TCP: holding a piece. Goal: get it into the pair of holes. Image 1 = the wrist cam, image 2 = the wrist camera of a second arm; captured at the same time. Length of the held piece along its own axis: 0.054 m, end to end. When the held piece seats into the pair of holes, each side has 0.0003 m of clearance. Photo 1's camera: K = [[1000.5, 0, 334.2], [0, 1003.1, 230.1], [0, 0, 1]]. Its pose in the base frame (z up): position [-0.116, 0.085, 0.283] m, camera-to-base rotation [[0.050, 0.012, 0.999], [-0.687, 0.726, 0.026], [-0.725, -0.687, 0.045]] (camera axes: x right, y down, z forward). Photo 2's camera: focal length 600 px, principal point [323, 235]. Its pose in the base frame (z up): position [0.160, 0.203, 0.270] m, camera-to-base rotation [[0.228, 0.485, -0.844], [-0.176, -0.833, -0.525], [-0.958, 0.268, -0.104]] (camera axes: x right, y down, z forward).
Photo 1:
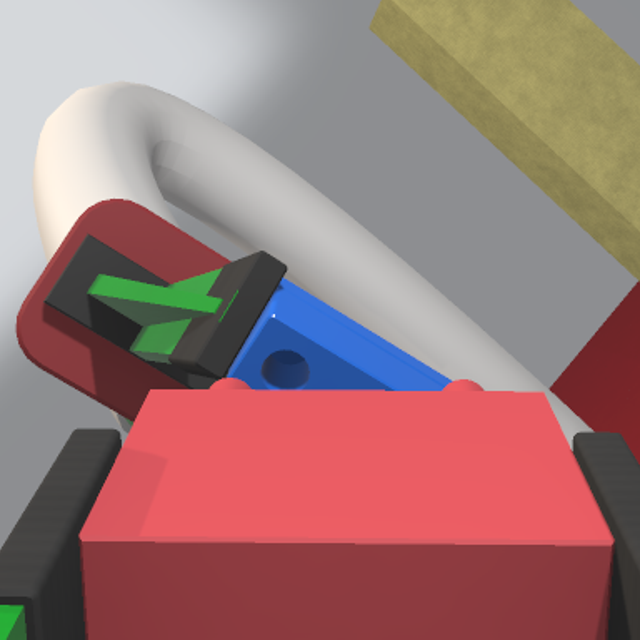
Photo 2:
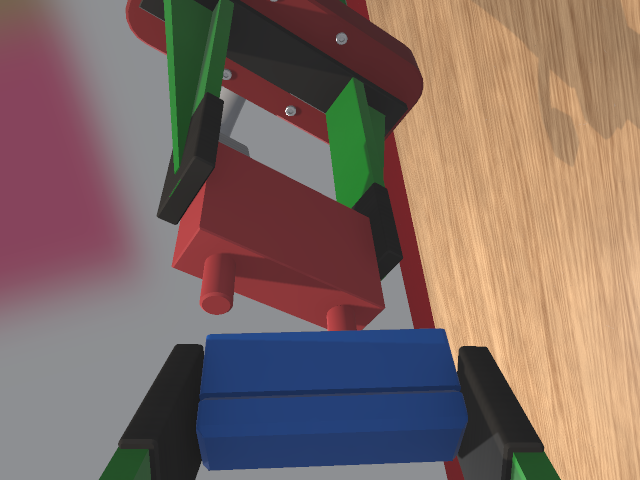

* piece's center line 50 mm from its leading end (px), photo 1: [345, 581]
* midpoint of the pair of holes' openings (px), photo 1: [376, 427]
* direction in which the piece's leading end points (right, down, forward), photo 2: [0.06, 0.65, -0.75]
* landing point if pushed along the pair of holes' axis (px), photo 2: [284, 368]
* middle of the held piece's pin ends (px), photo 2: [283, 331]
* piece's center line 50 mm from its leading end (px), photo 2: [282, 205]
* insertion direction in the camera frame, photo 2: [0.06, 0.65, -0.75]

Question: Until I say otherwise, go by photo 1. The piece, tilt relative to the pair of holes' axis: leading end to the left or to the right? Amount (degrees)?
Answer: 0 deg

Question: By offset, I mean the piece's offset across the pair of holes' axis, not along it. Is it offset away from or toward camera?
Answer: Toward

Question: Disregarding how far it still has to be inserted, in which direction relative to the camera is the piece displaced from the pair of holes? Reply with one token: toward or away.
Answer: toward
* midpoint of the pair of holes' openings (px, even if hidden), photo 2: [326, 352]
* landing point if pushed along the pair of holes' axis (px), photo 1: [346, 373]
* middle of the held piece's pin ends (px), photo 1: [346, 399]
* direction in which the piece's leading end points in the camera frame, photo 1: [0.01, -0.24, 0.97]
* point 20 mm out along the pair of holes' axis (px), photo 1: [379, 483]
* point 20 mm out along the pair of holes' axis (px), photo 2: [321, 288]

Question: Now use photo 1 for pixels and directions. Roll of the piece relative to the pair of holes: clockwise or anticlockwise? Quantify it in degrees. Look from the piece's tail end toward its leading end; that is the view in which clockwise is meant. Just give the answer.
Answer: anticlockwise, 32 deg

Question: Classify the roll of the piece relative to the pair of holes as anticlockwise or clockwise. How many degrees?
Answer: anticlockwise, 32 deg

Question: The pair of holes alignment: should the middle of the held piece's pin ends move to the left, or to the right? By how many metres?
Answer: right, 0.0048 m

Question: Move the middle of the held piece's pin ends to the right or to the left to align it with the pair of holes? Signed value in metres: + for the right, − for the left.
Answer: 0.0048
